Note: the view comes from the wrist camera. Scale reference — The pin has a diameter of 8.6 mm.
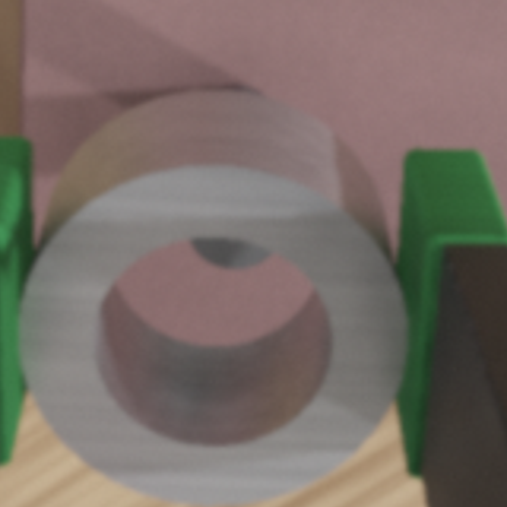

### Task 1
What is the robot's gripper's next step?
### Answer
It's lined up and straight, so guide it straight on.

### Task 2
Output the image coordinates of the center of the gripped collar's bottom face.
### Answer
x=215, y=252

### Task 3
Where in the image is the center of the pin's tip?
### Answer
x=235, y=225

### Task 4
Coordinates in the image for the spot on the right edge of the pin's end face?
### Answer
x=284, y=226

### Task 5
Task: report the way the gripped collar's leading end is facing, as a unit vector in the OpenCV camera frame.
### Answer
[0.01, -0.28, 0.96]

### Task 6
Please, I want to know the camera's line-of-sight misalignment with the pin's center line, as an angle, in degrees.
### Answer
24°

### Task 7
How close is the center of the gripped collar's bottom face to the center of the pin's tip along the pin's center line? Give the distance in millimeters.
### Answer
6 mm

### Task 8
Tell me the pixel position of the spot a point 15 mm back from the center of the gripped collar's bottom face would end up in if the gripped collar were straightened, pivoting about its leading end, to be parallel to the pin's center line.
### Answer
x=213, y=335

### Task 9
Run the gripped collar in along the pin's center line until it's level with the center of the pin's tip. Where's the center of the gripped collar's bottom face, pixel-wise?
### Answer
x=216, y=224

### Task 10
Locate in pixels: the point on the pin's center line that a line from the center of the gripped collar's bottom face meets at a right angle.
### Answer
x=235, y=254
